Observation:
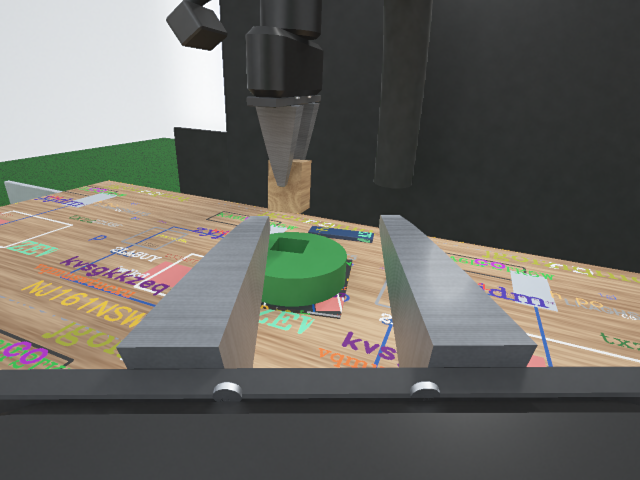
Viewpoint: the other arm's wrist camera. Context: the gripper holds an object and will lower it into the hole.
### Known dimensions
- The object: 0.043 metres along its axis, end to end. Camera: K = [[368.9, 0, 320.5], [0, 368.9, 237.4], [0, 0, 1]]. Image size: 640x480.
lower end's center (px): [289, 209]
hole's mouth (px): [290, 245]
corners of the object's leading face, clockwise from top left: [267, 210], [279, 205], [309, 207], [300, 213]
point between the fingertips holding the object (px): [289, 181]
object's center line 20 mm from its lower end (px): [289, 186]
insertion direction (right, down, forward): [-0.04, 0.92, 0.39]
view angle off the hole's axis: 66 deg
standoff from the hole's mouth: 0.0326 m
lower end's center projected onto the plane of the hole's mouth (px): [288, 242]

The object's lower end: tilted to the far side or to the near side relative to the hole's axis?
near side

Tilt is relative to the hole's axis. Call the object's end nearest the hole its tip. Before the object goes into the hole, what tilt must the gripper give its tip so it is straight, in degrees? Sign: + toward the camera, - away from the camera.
-7°

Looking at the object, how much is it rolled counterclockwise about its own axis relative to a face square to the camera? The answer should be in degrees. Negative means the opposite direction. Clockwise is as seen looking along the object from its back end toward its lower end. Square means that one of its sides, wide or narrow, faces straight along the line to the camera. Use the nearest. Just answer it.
-18

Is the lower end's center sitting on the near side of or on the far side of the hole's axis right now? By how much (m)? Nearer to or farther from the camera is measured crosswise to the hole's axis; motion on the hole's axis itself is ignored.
Unclear from this view: somewhere between 0.0030 m to the far side and 0.0130 m to the far side. I'd look again from closer, or from another side.

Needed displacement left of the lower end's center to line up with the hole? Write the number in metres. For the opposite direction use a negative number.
-0.0012
